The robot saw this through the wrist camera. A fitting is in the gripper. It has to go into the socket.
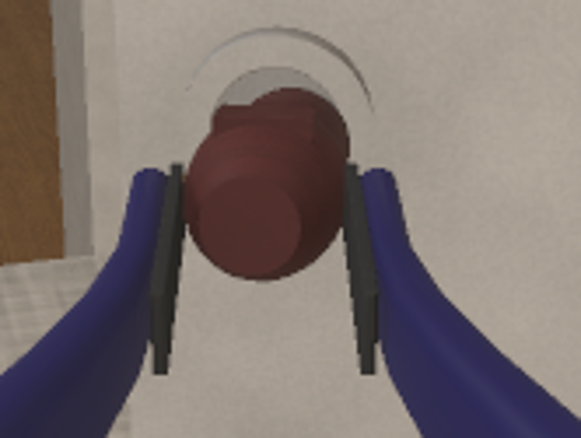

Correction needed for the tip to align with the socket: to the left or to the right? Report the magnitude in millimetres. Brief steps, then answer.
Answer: Tip at [293, 142], socket at [276, 130]
Gap along the axis ≈ 4.3 mm
Pushed straight in, it lands at [294, 131]
Its miss has a component of 17.8 px to the right
Scale that way ≈ 8.29 px/mm
Offset = 17.8 / 8.29 = 2.1 mm
So: left, 2.1 mm
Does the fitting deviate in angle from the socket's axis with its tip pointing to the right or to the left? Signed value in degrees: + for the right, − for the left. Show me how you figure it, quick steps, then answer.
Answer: Tip at [293, 142]
30 mm back along its center line: [253, 217]
If it were straight, that would be at [285, 242]
The difference has a component of 34.0 px to the left
At about 10.26 px/mm, that's 34.0 / 10.26 = 3.3 mm
Its rear end leans asin(3.3 / 30) = 6° that way, so its tip points to the right
So: 6
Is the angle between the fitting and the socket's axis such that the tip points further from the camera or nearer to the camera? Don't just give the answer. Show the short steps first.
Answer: Tip at [293, 142]
30 mm back along its center line: [253, 217]
If it were straight, that would be at [285, 242]
The difference has a component of 20.3 px nearer to the camera
At about 9.48 px/mm, that's 20.3 / 9.48 = 2.1 mm
Its rear end leans asin(2.1 / 30) = 4° that way, so its tip points further from the camera
So: further
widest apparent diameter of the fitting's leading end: 109 px
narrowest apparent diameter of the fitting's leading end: 105 px
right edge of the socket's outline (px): [340, 137]
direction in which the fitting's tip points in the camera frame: [0.15, -0.30, 0.94]
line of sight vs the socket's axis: 19°
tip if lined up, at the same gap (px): [274, 142]
